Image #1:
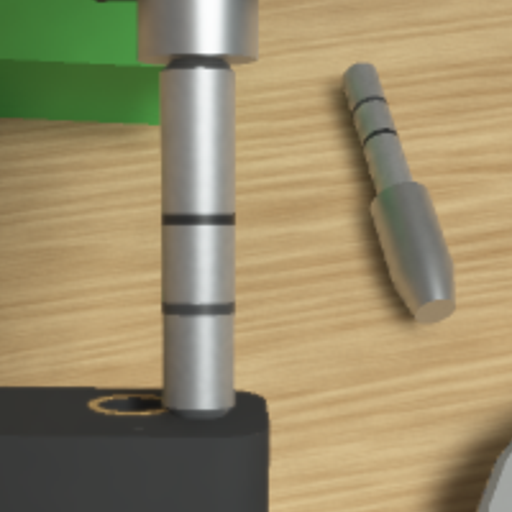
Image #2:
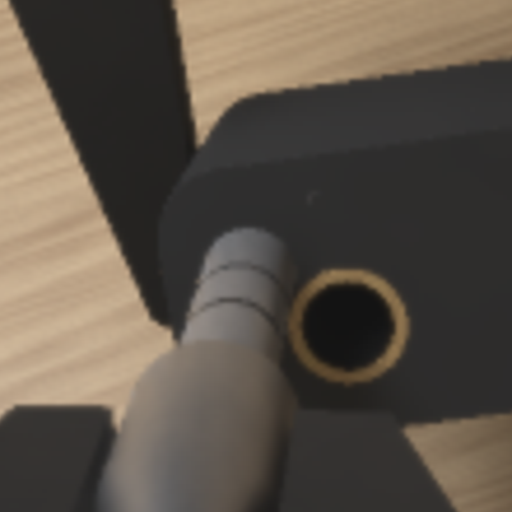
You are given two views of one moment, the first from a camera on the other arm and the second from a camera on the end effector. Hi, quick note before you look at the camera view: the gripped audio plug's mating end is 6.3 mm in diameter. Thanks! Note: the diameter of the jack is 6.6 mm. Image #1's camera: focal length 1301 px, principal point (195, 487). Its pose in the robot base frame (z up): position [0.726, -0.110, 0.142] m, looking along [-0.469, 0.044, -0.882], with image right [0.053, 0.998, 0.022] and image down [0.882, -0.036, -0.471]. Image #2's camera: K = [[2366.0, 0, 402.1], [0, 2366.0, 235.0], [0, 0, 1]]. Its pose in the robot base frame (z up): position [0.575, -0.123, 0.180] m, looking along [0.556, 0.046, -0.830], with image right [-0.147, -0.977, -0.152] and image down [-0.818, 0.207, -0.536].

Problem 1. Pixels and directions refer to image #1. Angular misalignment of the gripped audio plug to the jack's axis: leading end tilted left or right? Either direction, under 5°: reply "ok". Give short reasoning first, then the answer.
Leading end at (198, 415)
30 mm back along its center line: (197, 60)
If it were straight, that would be at (201, 58)
The difference has a component of 3.0 px left
At about 12.05 px/mm, that's 3.0 / 12.05 = 0.2 mm
Its tail end leans asin(0.2 / 30) = 0° that way
Final answer: ok

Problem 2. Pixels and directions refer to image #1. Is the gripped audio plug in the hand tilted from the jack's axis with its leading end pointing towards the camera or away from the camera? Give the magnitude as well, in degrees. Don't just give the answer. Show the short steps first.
If it were straight, the gripped audio plug would be seen about 77° from end-on
It's seen about 81° from end-on
Its tail end leans 81 - 77 = 4° away from the camera, so its leading end points towards the camera
Final answer: Towards, 4°

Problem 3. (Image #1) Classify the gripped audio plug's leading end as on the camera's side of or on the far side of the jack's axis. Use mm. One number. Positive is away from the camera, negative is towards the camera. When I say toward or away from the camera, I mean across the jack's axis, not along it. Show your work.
Image #1: leading end at (198, 415), jack at (133, 404)
Image #2: leading end at (250, 268), jack at (348, 326)
Let g be the gap along the axis, d the offset away from image #1's camera, and s the offset to the right in image #1
s ≈ 5.9 mm
In image #1 it looks -0.9 mm out along the axis: 0.98 g + 0.21 d - 0.01 s = -0.9
In image #2 it looks -2.6 mm out along the axis: 0.26 g + 0.9 d + 0.36 s = -2.6
Solving: g = 0.3 mm, d = -5.3 mm
Final answer: -5.3

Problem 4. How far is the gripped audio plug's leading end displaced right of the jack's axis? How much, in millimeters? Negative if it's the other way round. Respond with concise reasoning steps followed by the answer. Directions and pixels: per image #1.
Leading end at (198, 415), jack at (133, 404)
Gap along the axis ≈ 0.3 mm
Pushed straight in, it lands at (198, 417)
Its miss has a component of 65.4 px right
Scale that way ≈ 11.05 px/mm
Offset = 65.4 / 11.05 = 5.9 mm
Final answer: 5.9

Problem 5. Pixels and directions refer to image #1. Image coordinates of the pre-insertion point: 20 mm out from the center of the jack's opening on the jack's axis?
(131, 182)

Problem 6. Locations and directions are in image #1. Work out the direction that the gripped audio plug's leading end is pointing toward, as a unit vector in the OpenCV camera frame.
[0.00, 0.98, 0.21]

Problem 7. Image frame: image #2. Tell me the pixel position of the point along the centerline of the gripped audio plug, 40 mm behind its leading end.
(197, 489)

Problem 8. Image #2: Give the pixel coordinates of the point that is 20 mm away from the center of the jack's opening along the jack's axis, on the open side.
(331, 408)

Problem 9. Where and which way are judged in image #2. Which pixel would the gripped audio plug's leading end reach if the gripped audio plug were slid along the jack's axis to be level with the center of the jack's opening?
(250, 267)
